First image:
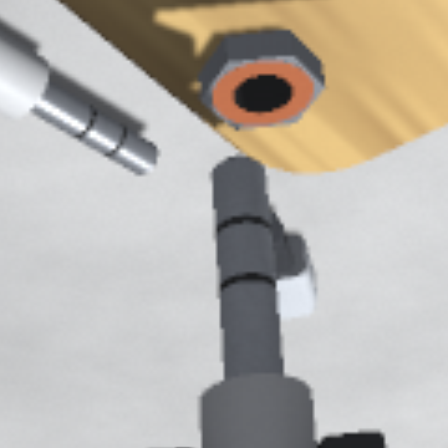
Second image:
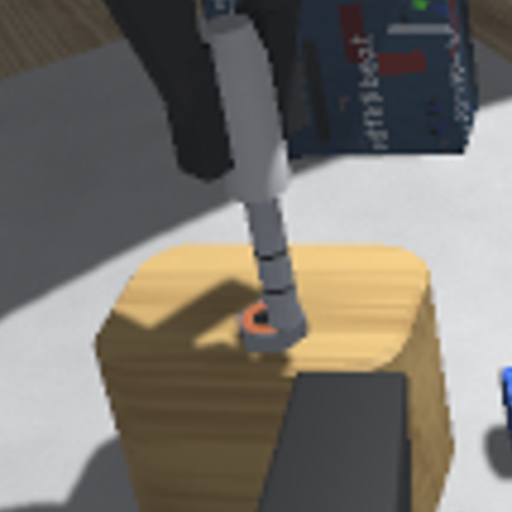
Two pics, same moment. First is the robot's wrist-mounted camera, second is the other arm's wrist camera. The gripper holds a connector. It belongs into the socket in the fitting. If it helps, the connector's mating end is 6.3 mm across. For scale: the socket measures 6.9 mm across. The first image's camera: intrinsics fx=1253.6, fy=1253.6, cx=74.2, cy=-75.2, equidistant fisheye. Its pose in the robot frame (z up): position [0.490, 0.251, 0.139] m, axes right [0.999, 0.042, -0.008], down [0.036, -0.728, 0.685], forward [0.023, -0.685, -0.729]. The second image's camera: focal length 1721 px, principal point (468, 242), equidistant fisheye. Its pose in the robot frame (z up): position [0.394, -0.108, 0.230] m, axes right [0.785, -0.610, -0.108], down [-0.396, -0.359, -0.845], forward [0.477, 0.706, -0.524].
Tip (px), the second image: (286, 325)
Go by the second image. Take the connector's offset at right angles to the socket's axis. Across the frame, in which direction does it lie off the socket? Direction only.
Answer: right
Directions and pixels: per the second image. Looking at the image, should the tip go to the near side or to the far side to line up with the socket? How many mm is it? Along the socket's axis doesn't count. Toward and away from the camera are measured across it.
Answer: 9.3 mm to the far side
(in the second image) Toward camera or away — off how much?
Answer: 9.3 mm toward the camera.
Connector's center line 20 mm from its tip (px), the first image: (249, 315)
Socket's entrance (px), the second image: (271, 316)
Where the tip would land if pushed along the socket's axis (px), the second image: (289, 340)
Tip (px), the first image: (237, 166)
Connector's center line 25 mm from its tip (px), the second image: (263, 210)
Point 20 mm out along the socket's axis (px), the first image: (279, 242)
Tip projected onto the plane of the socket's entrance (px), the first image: (235, 143)
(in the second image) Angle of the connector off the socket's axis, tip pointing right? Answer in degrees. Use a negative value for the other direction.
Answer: 0.2
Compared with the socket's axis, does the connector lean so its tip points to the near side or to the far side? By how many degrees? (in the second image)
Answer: 0.4 deg to the far side
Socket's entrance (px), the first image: (263, 93)
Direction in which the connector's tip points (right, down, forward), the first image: [0.01, -0.69, 0.72]
